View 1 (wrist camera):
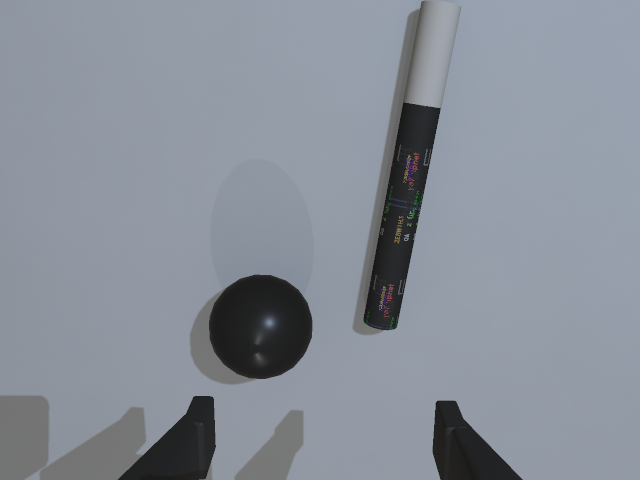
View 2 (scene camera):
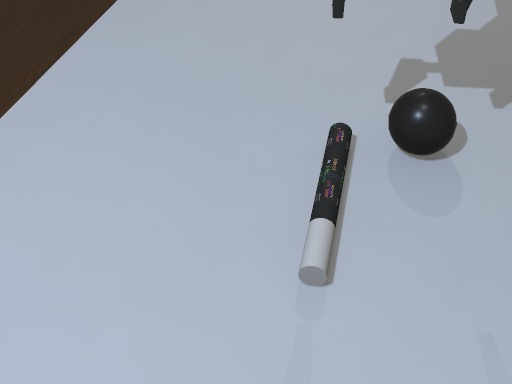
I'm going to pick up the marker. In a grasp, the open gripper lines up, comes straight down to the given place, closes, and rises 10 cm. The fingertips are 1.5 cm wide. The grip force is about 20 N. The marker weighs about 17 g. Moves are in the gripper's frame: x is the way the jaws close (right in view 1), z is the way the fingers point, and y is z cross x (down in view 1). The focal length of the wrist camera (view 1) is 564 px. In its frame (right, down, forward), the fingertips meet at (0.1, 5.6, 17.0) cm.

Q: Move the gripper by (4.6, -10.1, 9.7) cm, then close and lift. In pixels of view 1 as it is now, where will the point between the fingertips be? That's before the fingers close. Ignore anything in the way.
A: (437, 83)

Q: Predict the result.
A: It's held firmly, and lifts cleanly.
